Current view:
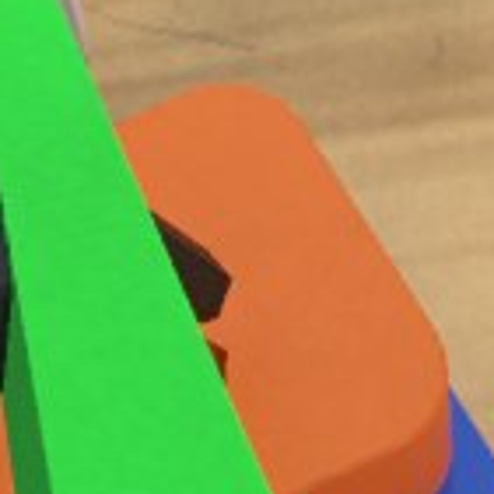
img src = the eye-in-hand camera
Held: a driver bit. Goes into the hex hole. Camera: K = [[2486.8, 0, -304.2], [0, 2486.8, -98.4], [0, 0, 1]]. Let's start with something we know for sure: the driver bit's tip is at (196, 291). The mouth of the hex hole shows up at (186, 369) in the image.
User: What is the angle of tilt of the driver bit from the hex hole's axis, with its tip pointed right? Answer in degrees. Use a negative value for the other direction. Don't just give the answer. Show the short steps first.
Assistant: Tip at (196, 291)
10 mm back along its center line: (128, 245)
If it were straight, that would be at (182, 229)
The difference has a component of 56.7 px left
At about 14.47 px/mm, that's 56.7 / 14.47 = 3.9 mm
Its top leans asin(3.9 / 10) = 23° that way, so its tip points right
Final answer: 23
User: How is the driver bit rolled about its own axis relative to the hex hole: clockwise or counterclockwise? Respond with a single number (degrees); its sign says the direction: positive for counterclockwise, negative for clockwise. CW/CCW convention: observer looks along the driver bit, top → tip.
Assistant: -20
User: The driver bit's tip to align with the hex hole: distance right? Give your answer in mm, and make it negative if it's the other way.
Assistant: -2.0
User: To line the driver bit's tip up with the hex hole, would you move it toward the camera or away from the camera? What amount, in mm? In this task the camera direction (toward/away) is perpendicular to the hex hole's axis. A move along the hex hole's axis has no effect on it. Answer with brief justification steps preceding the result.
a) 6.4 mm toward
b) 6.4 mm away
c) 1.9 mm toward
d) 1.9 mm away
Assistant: Tip at (196, 291), hex hole at (186, 369)
Gap along the axis ≈ 8.6 mm
Pushed straight in, it lands at (207, 341)
Its miss has a component of 23.5 px away from the camera
Scale that way ≈ 12.34 px/mm
Offset = 23.5 / 12.34 = 1.9 mm
Final answer: c
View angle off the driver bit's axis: 34 degrees
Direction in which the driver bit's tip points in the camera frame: [0.61, 0.43, 0.66]
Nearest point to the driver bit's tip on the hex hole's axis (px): (174, 320)
